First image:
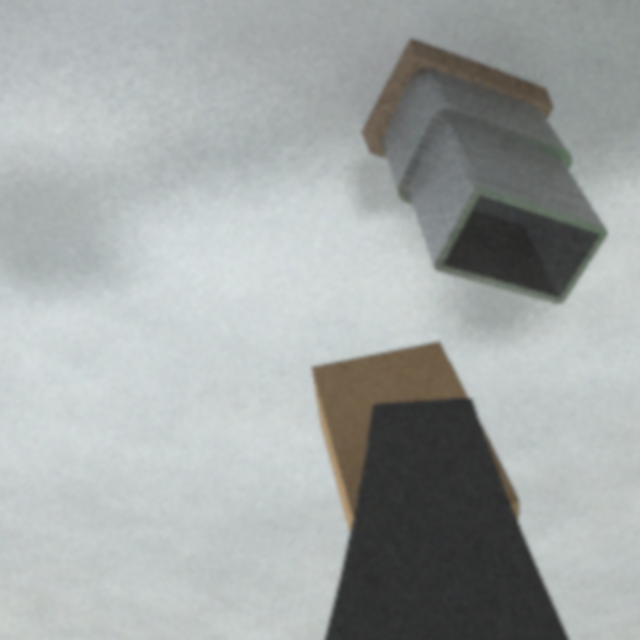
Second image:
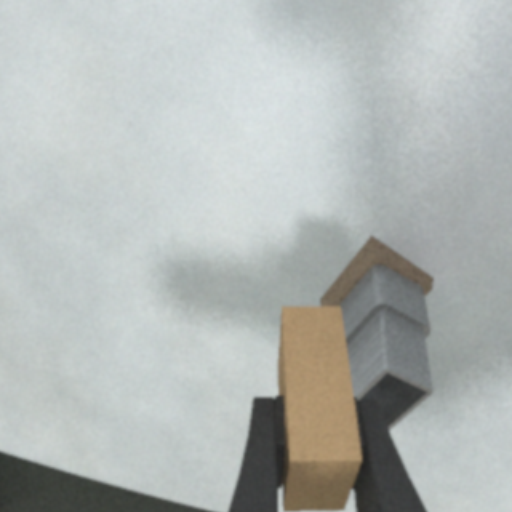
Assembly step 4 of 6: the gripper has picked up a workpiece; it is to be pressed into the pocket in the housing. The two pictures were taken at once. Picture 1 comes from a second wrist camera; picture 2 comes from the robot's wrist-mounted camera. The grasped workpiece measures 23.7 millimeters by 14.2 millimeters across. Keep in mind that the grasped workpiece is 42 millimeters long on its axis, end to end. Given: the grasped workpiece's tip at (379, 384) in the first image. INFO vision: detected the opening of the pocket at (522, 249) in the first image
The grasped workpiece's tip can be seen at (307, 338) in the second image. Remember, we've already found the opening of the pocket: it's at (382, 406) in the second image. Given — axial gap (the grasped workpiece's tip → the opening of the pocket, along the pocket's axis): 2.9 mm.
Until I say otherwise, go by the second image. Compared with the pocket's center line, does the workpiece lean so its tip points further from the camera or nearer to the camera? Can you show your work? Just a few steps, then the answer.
If it were straight, the workpiece would be seen about 43° from end-on
It's seen about 49° from end-on
Its back end leans 49 - 43 = 6° further from the camera, so its tip points nearer to the camera
=> nearer

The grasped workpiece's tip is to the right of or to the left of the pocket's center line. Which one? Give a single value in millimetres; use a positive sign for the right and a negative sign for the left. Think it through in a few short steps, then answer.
Tip at (307, 338), pocket at (382, 406)
Gap along the axis ≈ 2.9 mm
Pushed straight in, it lands at (307, 331)
Its miss has a component of 74.0 px to the left
Scale that way ≈ 3.65 px/mm
Offset = 74.0 / 3.65 = 20.3 mm
=> -20.3

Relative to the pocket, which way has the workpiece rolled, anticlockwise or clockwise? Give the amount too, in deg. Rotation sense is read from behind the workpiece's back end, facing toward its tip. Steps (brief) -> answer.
Across its tip, its midline runs from (279, 338) to (334, 339)
Matched to the pocket, that would run from (282, 330) to (330, 347)
So it's rolled about 26° anticlockwise
=> anticlockwise, 26°

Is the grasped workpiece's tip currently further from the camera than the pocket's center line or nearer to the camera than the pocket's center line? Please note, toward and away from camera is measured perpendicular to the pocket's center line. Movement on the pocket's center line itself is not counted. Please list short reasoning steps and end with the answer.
The second image: tip at (307, 338), pocket at (382, 406)
The first image: tip at (379, 384), pocket at (522, 249)
Let g be the gap along the axis, d the offset away from the second image's camera, and s the offset to the right in the second image
s ≈ -20.3 mm
In the second image it looks -18.0 mm out along the axis: 0.76 g + 0.64 d + 0.05 s = -18.0
In the first image it looks -34.0 mm across the axis (right is positive): 0.96 d + 0.26 s = -34.0
Solving: g = 2.8 mm, d = -29.9 mm
=> nearer

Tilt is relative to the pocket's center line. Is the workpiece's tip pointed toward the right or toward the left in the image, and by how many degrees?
Toward the left, 6°

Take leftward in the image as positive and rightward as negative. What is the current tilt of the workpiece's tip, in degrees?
6°
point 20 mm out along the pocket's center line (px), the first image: (557, 324)
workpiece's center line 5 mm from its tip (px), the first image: (385, 400)
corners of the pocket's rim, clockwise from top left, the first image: (479, 194), (600, 234), (559, 298), (441, 265)
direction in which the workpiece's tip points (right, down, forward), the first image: [-0.20, -0.59, 0.78]
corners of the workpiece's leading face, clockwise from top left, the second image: (281, 305), (340, 306), (329, 368), (277, 368)
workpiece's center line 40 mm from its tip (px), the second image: (318, 480)
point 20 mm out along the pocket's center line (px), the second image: (384, 462)
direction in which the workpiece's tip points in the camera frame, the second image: [-0.02, -0.78, 0.63]
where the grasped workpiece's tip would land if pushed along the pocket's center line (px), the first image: (377, 373)

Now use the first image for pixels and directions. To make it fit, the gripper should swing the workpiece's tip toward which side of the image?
Right
